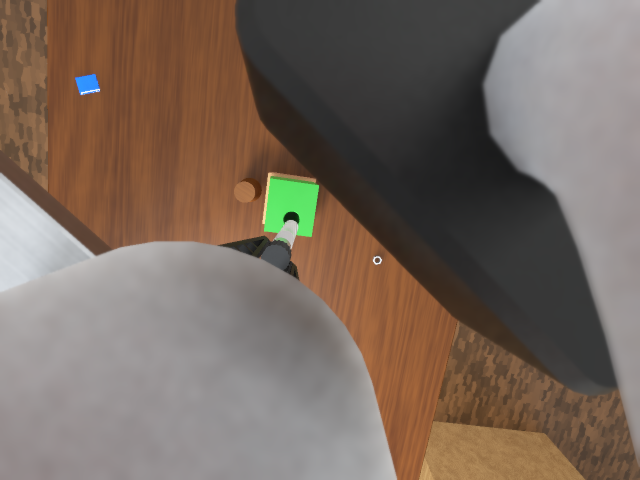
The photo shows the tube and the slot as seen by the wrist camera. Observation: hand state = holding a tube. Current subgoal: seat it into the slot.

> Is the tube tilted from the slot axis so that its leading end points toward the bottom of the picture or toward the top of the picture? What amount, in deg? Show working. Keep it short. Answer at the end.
Leading end at [291, 227]
50 mm back along its center line: [285, 238]
If it were straight, that would be at [294, 240]
The difference has a component of 2.7 px toward the top of the picture
At about 1.44 px/mm, that's 2.7 / 1.44 = 1.9 mm
Its back end leans asin(1.9 / 50) = 2° that way, so its leading end points toward the bottom of the picture
=> 2° down
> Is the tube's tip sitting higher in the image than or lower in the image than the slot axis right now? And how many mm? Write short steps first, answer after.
Leading end at [291, 227], slot at [291, 219]
Gap along the axis ≈ 44.7 mm
Pushed straight in, it lands at [288, 218]
Its miss has a component of 1.2 px toward the top of the picture
Scale that way ≈ 1.06 px/mm
Offset = 1.2 / 1.06 = 1.1 mm
=> 1.1 mm higher
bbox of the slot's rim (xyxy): [283, 211, 299, 227]
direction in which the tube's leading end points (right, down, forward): [0.00, -0.18, 0.98]
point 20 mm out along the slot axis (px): [292, 223]
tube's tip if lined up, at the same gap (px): [294, 228]
